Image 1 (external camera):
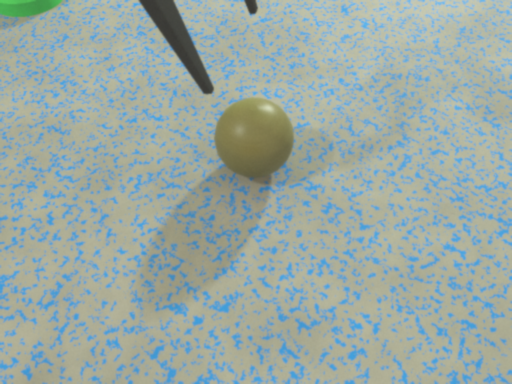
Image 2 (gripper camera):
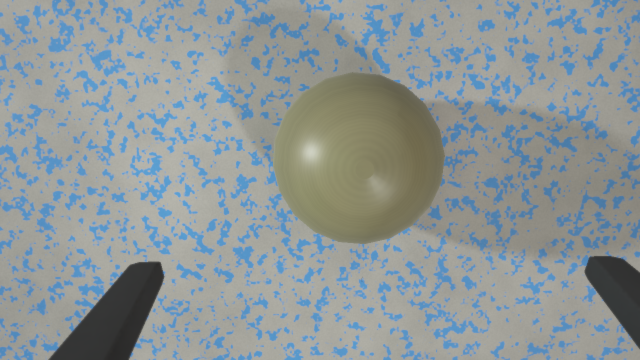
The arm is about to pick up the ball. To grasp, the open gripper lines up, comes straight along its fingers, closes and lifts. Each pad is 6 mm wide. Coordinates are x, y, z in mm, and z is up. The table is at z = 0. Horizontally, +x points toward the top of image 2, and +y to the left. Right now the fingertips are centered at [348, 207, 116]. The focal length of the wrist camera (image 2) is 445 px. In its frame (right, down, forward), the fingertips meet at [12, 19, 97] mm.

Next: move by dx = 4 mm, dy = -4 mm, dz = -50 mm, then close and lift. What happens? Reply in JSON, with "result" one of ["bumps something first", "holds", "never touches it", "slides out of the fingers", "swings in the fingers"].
{"result": "never touches it"}
